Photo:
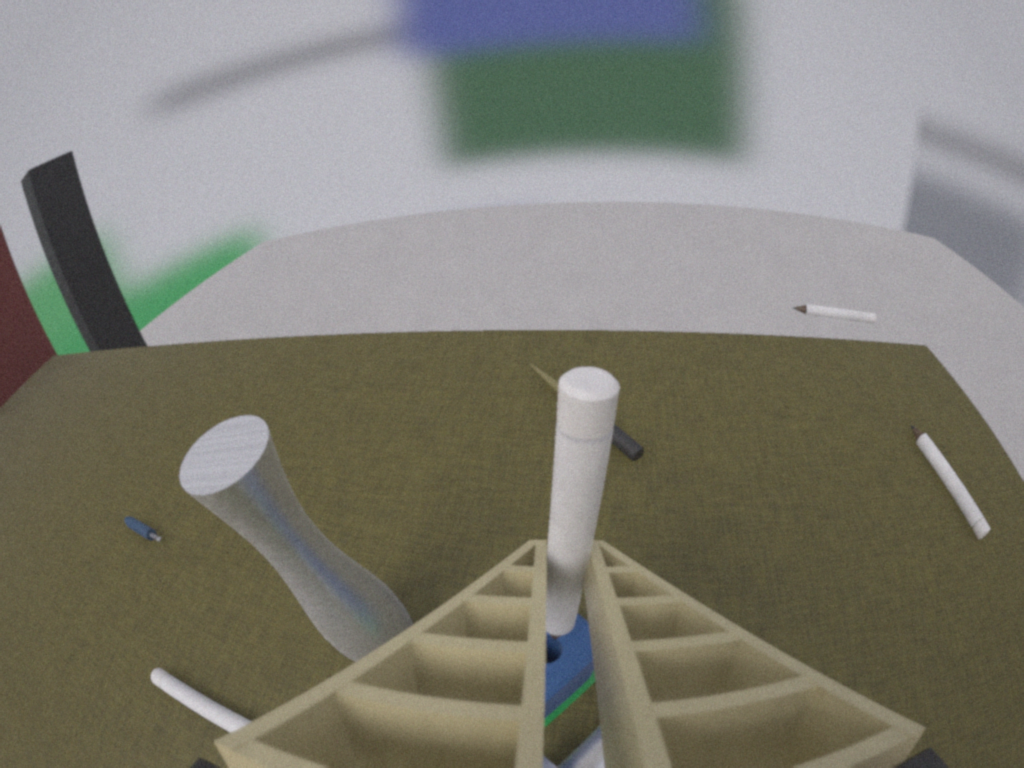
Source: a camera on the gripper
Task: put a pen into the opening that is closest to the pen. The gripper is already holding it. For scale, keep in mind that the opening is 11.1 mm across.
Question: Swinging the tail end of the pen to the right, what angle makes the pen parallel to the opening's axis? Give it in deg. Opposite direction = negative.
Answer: -0.9

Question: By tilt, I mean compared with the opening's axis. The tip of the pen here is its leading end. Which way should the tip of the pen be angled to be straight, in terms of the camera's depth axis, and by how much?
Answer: Away from the camera, 2.1°

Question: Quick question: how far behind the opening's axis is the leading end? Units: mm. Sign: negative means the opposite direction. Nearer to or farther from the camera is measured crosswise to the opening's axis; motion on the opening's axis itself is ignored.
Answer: 1.7

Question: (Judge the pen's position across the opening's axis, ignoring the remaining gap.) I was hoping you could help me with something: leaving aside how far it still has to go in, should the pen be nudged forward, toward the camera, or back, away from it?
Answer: forward

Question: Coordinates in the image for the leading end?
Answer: (554, 638)

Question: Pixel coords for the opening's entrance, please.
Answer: (546, 649)

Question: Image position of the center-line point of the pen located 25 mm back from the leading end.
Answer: (560, 603)

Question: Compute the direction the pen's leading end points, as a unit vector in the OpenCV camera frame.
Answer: [0.01, 0.85, 0.52]

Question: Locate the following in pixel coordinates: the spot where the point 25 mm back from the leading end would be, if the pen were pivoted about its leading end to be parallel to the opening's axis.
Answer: (559, 606)

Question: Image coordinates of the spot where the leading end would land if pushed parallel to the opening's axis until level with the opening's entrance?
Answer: (553, 645)
